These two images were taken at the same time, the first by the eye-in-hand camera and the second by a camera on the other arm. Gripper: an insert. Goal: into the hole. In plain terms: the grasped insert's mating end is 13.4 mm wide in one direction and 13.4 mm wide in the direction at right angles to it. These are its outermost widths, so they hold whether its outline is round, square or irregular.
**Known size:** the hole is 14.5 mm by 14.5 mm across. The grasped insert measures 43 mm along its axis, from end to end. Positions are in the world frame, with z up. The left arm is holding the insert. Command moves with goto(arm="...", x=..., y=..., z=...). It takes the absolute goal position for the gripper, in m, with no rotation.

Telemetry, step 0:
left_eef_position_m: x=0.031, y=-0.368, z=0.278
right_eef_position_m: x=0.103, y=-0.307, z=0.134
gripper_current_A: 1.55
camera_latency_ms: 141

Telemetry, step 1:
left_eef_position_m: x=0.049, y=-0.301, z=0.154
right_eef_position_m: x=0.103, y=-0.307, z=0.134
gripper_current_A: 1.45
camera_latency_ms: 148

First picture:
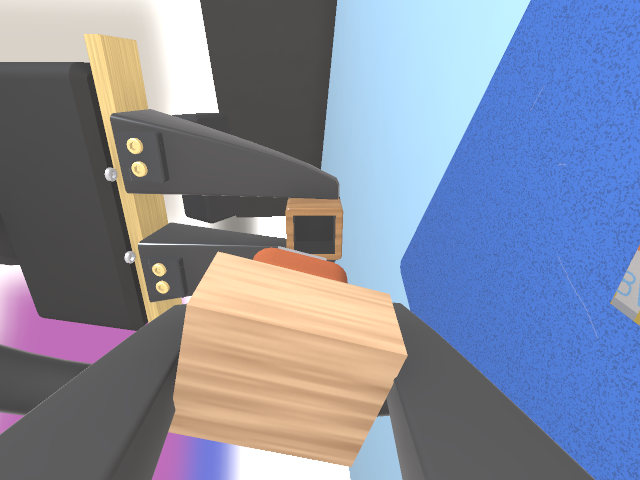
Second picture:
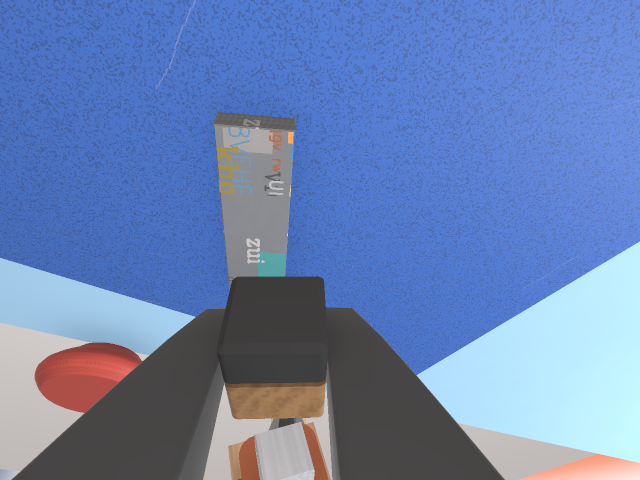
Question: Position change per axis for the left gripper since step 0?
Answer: x=0.018, y=0.067, z=-0.124
